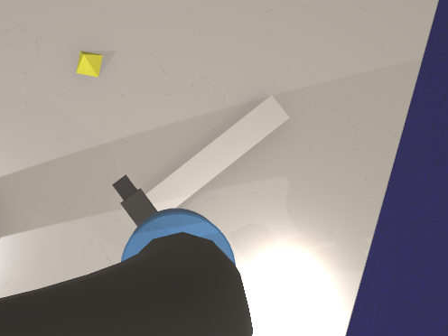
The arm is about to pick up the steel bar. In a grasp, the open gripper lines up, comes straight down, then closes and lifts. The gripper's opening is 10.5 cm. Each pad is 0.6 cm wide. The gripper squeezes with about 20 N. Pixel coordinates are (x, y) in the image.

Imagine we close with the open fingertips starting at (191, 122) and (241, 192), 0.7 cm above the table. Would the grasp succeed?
Yes.
